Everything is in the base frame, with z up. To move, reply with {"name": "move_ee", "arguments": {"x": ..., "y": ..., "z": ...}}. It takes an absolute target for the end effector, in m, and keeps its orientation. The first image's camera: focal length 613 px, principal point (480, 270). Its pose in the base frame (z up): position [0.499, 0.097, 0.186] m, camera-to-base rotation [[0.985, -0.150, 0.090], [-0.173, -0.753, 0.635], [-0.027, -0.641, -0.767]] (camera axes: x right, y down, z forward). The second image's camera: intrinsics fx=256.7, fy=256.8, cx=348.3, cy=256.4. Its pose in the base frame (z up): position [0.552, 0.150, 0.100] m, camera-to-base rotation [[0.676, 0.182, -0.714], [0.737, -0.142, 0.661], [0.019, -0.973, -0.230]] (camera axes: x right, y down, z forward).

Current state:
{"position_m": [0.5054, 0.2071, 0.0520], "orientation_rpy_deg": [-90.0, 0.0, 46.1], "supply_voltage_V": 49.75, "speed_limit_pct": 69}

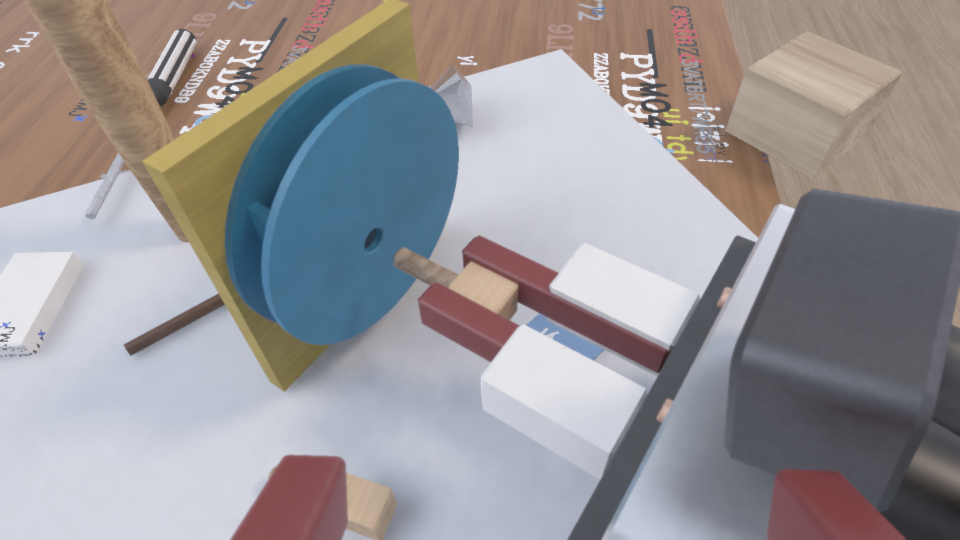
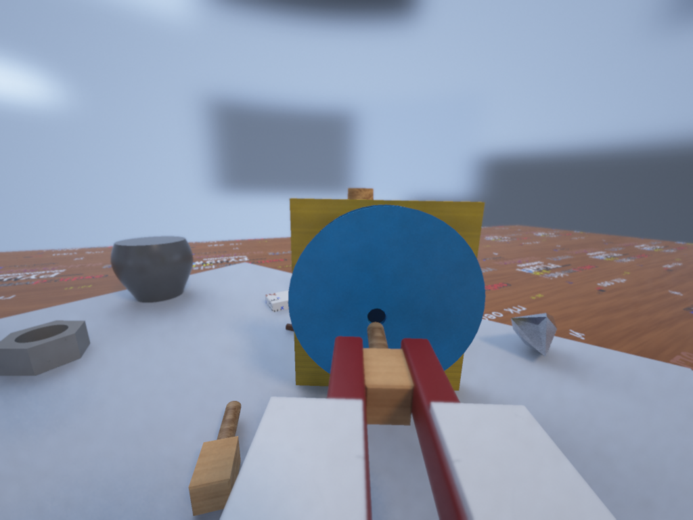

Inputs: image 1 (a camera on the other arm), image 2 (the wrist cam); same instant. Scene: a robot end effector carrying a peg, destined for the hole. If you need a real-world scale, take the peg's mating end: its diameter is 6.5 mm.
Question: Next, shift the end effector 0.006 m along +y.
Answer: {"name": "move_ee", "arguments": {"x": 0.5054, "y": 0.2131, "z": 0.0520}}
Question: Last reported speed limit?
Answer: 69%
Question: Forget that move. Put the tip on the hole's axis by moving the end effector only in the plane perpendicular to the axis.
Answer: {"name": "move_ee", "arguments": {"x": 0.5064, "y": 0.2082, "z": 0.0513}}
